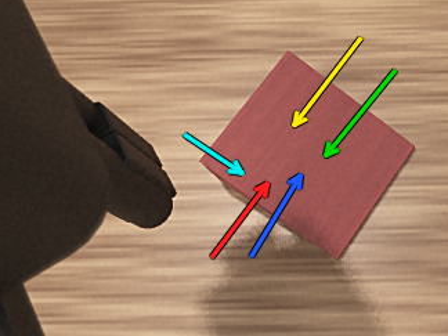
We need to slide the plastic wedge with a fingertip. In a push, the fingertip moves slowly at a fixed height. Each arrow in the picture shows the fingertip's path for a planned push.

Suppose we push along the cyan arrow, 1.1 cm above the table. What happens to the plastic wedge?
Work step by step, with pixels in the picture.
The push goes from [185, 135] to [241, 172].
In the picture, it goes mostly right.
The center of mass is at [298, 147].
The push's line passes below the center of mass.
Pushing right, below the center of mass, turns it counterclockwise.
Answer: It slides, and turns counterclockwise by about 30° (seen from above).
